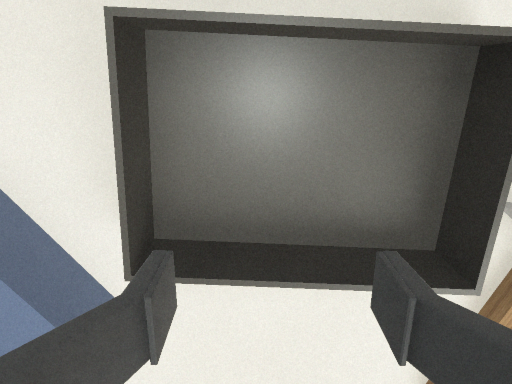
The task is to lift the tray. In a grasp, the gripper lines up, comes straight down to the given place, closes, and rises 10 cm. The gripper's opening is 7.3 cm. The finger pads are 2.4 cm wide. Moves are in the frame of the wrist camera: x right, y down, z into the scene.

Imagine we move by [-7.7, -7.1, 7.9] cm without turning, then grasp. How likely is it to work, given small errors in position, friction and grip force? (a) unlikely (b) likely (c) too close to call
b

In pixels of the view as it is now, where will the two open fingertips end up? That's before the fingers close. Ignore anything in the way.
[76, 126] and [199, 126]
